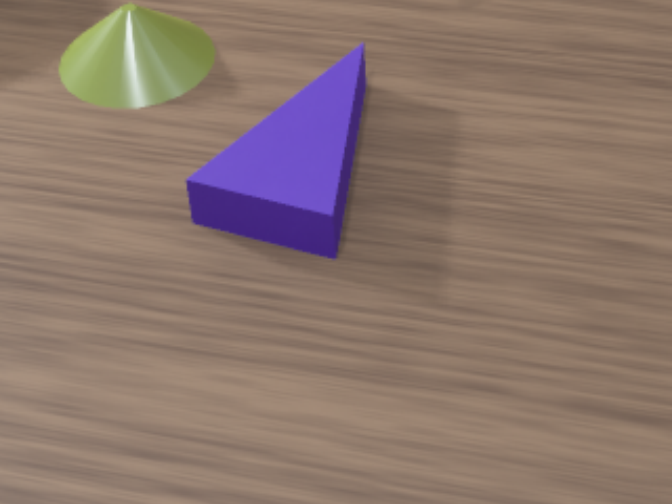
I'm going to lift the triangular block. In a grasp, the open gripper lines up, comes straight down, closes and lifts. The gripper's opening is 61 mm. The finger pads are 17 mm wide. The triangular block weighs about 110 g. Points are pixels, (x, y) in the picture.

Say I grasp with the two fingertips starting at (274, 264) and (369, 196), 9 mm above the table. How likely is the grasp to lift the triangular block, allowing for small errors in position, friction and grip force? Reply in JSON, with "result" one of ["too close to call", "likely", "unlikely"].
{"result": "too close to call"}
